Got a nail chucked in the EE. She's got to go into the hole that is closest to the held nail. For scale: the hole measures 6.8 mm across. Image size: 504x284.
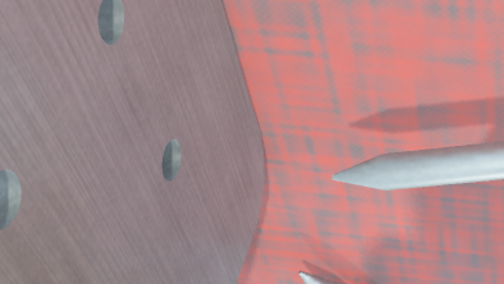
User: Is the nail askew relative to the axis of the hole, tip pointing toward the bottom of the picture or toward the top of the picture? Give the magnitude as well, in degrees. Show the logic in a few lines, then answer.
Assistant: Tip at (333, 177)
20 mm back along its center line: (454, 165)
If it were straight, that would be at (458, 191)
The difference has a component of 25.1 px toward the top of the picture
At about 6.49 px/mm, that's 25.1 / 6.49 = 3.9 mm
Its tail end leans asin(3.9 / 20) = 11° that way, so its tip points toward the bottom of the picture
Answer: down, 11°
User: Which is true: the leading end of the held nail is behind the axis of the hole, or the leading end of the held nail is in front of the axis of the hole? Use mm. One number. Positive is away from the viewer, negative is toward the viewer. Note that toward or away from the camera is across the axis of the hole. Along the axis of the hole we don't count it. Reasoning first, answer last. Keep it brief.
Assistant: Tip at (333, 177), hole at (171, 160)
Gap along the axis ≈ 26.4 mm
Pushed straight in, it lands at (171, 159)
Its miss has a component of 0.4 px toward the viewer
Scale that way ≈ 2.7 px/mm
Offset = 0.4 / 2.7 = 0.1 mm
Answer: -0.1
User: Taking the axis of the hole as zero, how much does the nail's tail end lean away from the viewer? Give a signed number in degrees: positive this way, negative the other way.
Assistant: -11
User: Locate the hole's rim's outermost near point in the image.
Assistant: (162, 159)
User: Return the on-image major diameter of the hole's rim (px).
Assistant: 42 px
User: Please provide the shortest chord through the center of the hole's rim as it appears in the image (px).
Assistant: 18 px
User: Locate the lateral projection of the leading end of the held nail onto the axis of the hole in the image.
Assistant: (333, 178)
